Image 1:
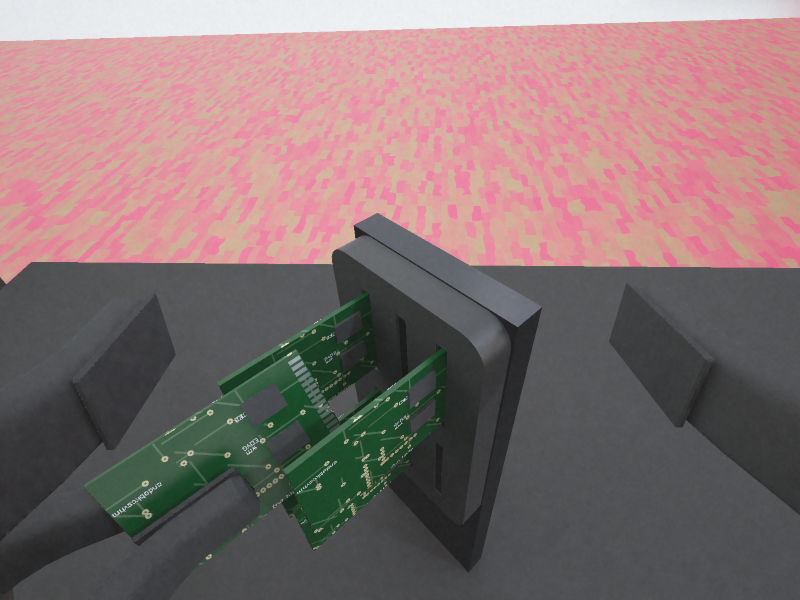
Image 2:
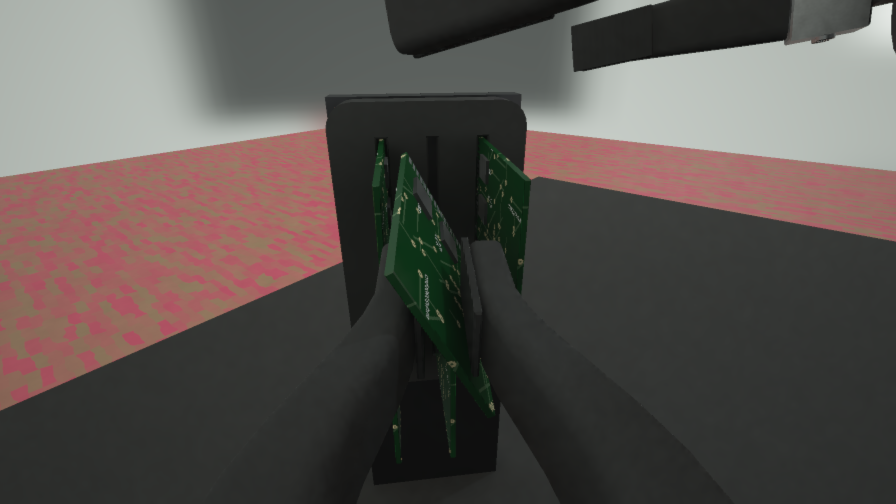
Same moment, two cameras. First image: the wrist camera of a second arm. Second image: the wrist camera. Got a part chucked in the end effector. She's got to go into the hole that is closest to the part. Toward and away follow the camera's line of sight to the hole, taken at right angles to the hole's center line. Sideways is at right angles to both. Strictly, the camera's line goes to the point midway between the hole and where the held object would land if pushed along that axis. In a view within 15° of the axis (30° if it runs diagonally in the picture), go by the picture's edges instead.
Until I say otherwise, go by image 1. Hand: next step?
Tilt the part's rear end 6° closer to the camera, pivoting on its leading end. Roll it 27° clockwise, as seen from its rear end. Move the part 4.1 mm down in the image and 2.8 mm farther from the camera. Then push it straight in.
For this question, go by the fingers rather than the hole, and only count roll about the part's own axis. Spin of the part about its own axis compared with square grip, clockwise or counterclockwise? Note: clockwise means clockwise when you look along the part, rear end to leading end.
counterclockwise
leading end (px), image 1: (326, 399)
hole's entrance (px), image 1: (403, 359)
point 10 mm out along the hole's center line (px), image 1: (380, 376)
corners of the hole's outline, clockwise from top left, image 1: (396, 316), (404, 321), (408, 396), (402, 391)
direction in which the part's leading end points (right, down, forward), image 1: [0.77, -0.51, 0.38]
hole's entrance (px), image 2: (434, 193)
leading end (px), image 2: (436, 209)
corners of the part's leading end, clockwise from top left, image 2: (401, 154), (406, 151), (466, 256), (462, 258)
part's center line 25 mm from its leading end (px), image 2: (439, 253)
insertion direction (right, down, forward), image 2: [-0.12, -0.43, 0.90]
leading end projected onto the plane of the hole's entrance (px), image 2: (428, 181)
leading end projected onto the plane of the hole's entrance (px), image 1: (398, 347)
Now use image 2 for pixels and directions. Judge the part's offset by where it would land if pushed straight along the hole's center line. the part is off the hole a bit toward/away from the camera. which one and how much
toward, 4.9 mm
